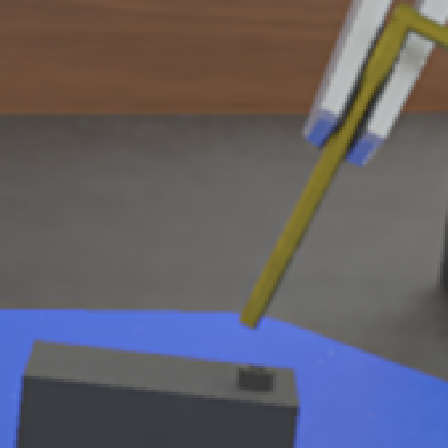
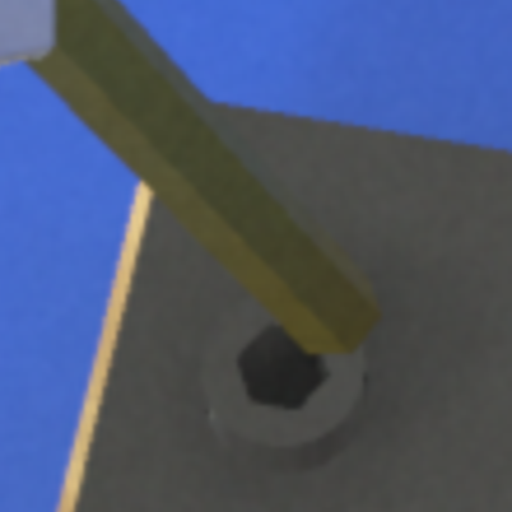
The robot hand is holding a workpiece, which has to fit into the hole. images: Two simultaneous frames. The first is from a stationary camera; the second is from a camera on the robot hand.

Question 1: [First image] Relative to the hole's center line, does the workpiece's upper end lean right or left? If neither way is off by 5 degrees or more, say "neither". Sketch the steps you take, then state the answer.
Bottom at (246, 326)
50 mm back along its center line: (348, 125)
If it were straight, that would be at (273, 103)
The difference has a component of 77.9 px right
At about 4.55 px/mm, that's 77.9 / 4.55 = 17.1 mm
Its upper end leans asin(17.1 / 50) = 20° that way, so its bottom points left
Final answer: Right

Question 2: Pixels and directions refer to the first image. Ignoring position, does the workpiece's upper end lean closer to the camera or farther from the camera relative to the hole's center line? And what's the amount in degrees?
0 degrees

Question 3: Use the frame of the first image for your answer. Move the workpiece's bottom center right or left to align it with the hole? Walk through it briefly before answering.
Bottom at (246, 326), hole at (257, 368)
Gap along the axis ≈ 9.2 mm
Pushed straight in, it lands at (241, 366)
Its miss has a component of 15.5 px left
Scale that way ≈ 4.47 px/mm
Offset = 15.5 / 4.47 = 3.5 mm
Final answer: Right
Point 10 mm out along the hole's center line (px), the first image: (262, 324)
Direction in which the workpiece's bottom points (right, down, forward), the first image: [-0.44, 0.87, 0.21]
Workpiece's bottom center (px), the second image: (340, 317)
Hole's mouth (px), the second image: (282, 366)
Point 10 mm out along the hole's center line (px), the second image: (271, 299)
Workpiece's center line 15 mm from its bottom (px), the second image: (219, 187)
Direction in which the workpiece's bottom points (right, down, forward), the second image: [0.35, 0.51, 0.78]
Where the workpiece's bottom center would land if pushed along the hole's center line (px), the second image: (347, 378)

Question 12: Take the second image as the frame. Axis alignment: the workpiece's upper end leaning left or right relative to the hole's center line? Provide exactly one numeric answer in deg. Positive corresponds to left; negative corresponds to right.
19
